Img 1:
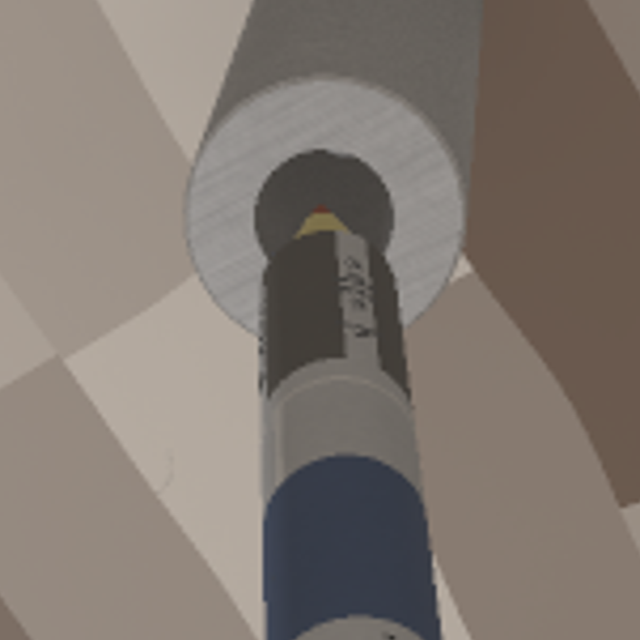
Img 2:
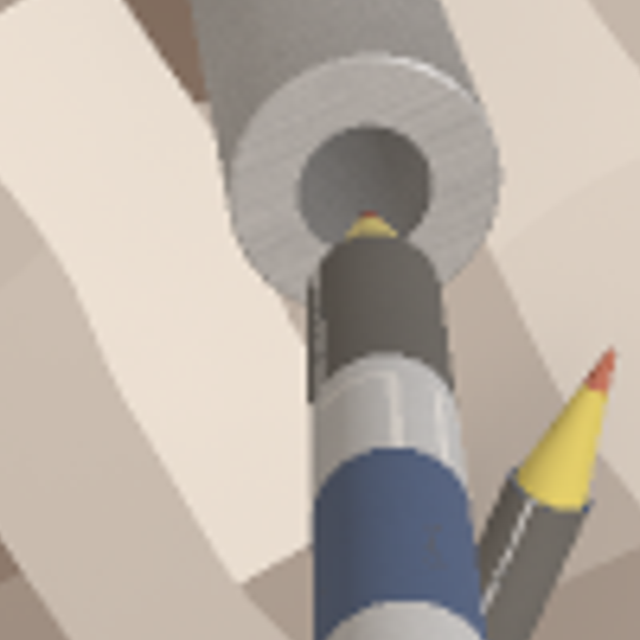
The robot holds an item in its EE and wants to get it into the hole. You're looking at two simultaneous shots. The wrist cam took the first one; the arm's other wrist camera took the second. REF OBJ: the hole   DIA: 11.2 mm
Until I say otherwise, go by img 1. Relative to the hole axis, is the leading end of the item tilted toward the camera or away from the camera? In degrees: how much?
Toward, 2 degrees

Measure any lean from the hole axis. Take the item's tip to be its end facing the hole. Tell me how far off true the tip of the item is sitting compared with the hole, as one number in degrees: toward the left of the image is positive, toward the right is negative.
6°

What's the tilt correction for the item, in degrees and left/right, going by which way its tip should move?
6° right

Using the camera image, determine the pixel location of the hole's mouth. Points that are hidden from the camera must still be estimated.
(323, 219)

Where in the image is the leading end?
(320, 211)

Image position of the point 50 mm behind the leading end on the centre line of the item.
(341, 484)

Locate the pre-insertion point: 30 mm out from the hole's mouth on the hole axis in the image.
(296, 345)

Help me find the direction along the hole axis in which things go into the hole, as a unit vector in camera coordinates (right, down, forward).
[0.14, -0.48, 0.86]

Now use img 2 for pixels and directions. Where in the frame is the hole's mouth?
(364, 190)

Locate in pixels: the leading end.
(367, 215)

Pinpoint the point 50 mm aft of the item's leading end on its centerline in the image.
(387, 475)

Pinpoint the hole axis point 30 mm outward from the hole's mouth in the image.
(411, 352)

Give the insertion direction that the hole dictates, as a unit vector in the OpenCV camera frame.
[-0.04, -0.58, 0.81]

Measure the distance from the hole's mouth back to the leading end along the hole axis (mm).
2.1 mm

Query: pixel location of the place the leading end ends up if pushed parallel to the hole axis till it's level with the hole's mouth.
(364, 205)

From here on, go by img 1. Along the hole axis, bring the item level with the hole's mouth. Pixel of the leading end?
(322, 203)

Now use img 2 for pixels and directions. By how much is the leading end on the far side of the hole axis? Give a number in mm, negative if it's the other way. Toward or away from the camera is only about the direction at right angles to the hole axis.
1.3

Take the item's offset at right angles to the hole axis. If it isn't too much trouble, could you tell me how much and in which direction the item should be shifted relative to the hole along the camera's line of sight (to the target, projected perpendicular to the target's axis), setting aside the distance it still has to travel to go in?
1.3 mm toward the camera
